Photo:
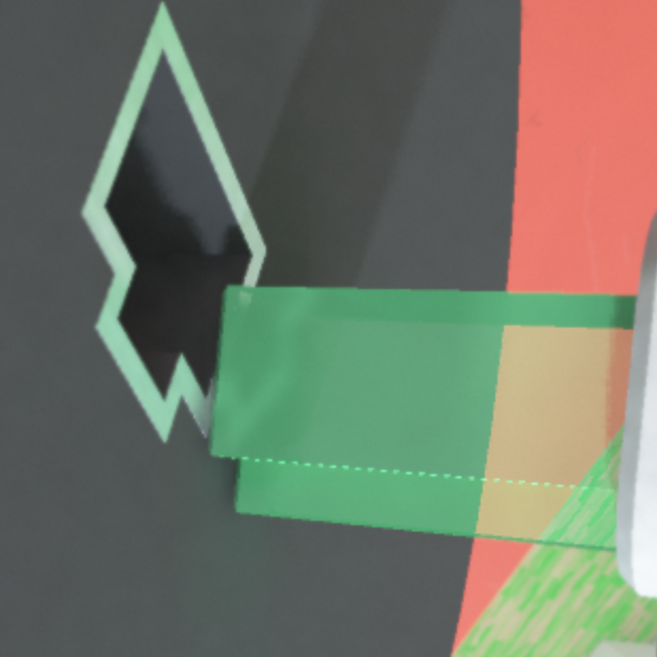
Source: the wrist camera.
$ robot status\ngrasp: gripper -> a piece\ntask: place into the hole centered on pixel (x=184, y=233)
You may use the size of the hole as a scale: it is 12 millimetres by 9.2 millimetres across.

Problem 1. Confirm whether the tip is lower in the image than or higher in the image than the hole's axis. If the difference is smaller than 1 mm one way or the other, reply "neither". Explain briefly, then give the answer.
Tip at [264, 382], hole at [184, 233]
Gap along the axis ≈ 0.2 mm
Pushed straight in, it lands at [259, 381]
Its miss has a component of 144.5 px down in the image
Scale that way ≈ 25.47 px/mm
Offset = 144.5 / 25.47 = 5.7 mm
Final answer: Lower
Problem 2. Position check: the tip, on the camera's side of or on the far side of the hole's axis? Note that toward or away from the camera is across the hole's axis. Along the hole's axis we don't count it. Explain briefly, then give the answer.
Tip at [264, 382], hole at [184, 233]
Gap along the axis ≈ 0.2 mm
Pushed straight in, it lands at [259, 381]
Its miss has a component of 83.8 px away from the camera
Scale that way ≈ 9.54 px/mm
Offset = 83.8 / 9.54 = 8.8 mm
Final answer: Far side
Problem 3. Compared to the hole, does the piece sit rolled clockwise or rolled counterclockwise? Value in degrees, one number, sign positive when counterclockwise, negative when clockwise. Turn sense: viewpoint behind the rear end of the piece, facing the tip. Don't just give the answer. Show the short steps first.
Across its tip, its midline runs from [254, 486] to [273, 277]
Matched to the hole, that would run from [237, 472] to [289, 296]
So it's rolled about 28° counterclockwise
Final answer: 28
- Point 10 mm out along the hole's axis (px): [464, 237]
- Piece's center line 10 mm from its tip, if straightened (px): [514, 399]
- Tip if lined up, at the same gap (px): [190, 233]
